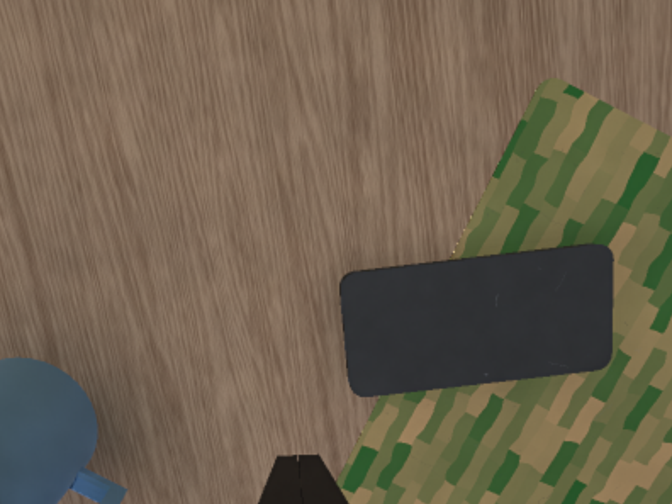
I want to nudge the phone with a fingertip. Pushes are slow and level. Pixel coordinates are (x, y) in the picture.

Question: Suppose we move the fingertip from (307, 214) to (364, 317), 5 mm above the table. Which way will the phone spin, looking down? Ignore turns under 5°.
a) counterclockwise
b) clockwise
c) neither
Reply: a
